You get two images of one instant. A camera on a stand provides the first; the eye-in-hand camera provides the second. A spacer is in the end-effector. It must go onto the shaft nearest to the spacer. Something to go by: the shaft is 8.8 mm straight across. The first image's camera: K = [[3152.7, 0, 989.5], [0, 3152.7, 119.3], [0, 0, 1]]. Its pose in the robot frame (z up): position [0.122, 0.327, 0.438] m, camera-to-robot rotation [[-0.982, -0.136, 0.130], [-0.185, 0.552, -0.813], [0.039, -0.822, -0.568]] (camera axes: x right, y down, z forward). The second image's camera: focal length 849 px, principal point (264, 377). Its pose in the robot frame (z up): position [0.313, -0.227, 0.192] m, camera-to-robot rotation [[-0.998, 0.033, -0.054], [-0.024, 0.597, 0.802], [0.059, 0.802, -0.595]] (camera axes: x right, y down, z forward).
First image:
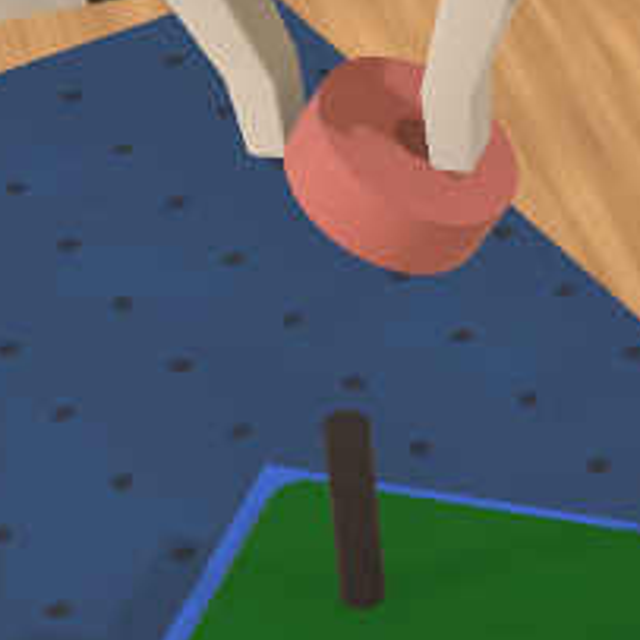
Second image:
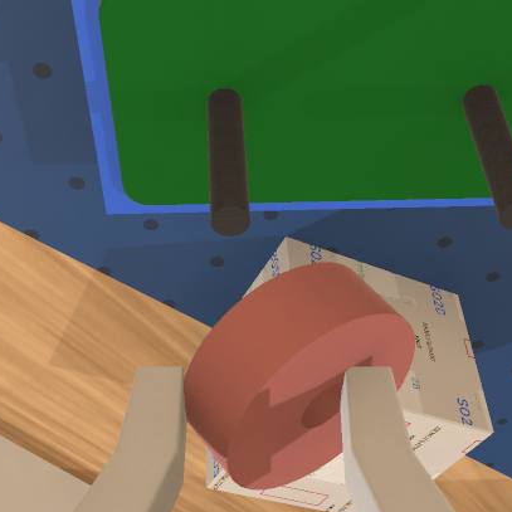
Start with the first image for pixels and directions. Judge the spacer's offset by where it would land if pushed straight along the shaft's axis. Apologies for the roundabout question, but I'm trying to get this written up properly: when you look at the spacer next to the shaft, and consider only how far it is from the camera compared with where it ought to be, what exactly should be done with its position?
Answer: Move it closer to the camera
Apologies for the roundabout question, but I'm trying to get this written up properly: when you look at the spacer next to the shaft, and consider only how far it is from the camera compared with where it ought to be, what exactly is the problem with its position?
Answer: It's too far from the camera
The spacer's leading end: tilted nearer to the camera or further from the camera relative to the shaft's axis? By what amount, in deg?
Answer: 12° further
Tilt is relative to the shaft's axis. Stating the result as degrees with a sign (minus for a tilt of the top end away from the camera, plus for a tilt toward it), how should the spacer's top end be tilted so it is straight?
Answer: -12°
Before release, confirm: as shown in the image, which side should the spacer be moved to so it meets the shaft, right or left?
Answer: Left
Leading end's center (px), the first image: (384, 189)
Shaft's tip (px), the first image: (346, 425)
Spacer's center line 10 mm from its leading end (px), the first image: (409, 154)
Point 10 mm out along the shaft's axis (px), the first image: (342, 383)
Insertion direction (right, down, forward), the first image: [-0.04, 0.82, 0.57]
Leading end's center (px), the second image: (276, 353)
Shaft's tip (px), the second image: (230, 221)
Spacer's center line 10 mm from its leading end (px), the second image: (309, 390)
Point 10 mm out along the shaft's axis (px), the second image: (232, 254)
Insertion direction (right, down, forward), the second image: [-0.06, -0.80, 0.59]
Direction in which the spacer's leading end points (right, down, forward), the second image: [-0.57, -0.65, 0.50]
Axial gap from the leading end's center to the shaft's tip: 46.8 mm
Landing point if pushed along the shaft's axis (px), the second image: (261, 177)
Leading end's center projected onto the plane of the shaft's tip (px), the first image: (401, 389)
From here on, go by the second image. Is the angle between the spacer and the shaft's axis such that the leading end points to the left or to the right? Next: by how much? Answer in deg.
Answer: 31° left
